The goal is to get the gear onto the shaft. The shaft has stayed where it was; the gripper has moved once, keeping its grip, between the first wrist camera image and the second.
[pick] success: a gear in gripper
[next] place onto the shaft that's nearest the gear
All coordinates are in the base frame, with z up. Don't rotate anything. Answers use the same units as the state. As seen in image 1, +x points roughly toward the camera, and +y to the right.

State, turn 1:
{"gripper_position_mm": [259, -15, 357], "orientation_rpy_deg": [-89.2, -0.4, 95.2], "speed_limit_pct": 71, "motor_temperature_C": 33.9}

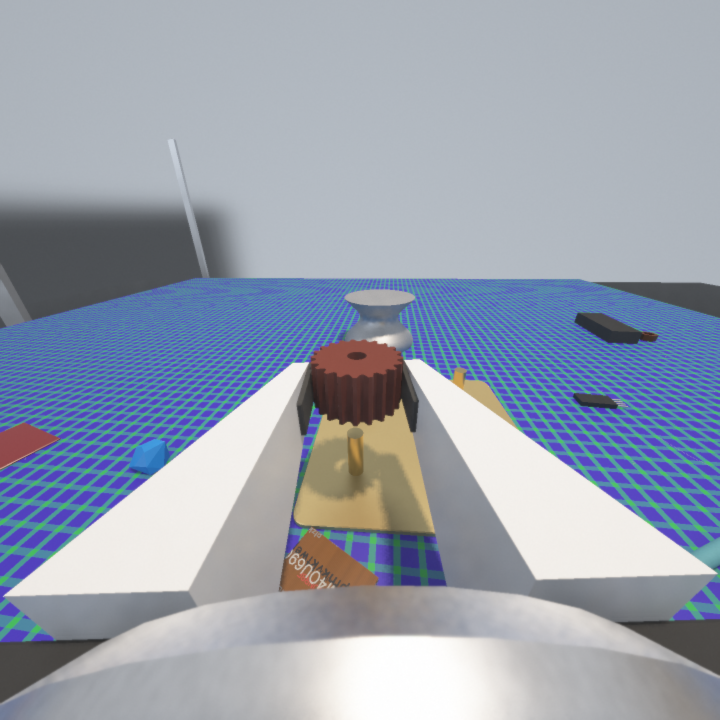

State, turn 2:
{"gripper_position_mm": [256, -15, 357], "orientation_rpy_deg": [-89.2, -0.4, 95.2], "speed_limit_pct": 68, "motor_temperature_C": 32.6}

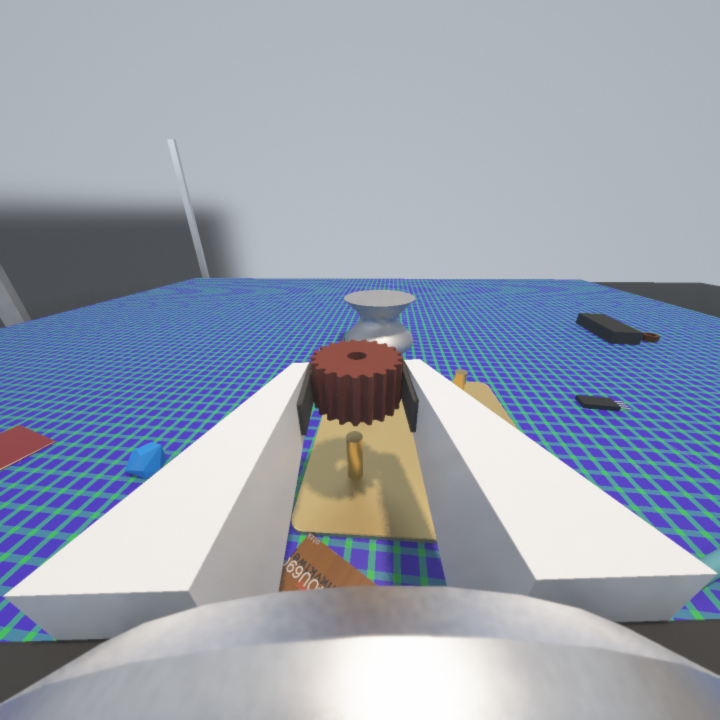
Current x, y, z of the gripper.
[256, -15, 357]
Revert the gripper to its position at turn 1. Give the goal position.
[259, -15, 357]
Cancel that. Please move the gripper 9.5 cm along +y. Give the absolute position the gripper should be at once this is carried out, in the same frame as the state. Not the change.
[256, 80, 357]
